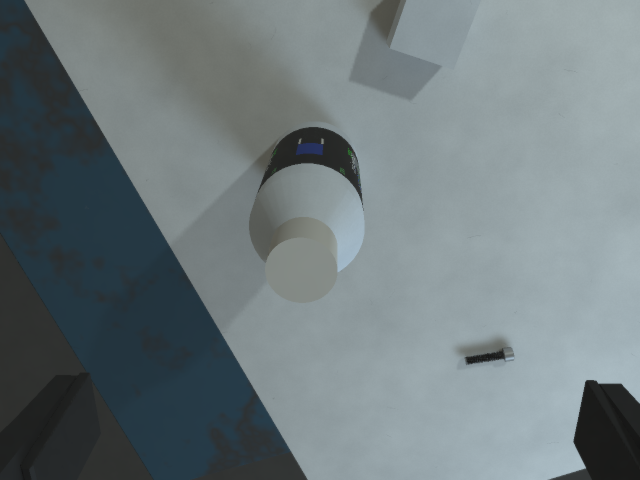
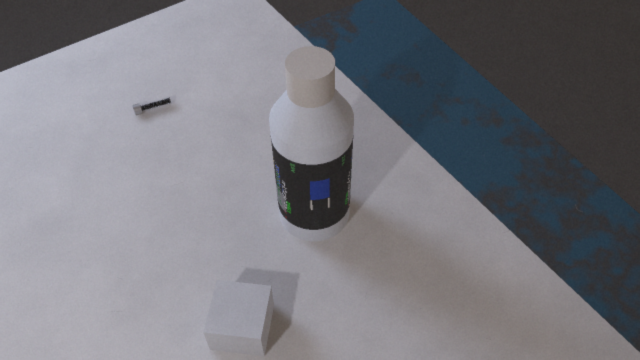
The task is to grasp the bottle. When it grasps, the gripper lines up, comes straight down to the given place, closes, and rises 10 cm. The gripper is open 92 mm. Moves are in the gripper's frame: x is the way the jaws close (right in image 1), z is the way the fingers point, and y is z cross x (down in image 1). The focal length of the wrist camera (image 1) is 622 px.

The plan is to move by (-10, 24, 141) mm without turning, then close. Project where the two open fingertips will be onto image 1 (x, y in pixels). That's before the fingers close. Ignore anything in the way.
(203, 233) and (424, 235)

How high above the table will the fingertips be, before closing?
121 mm

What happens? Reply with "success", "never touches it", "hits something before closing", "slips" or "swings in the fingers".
success
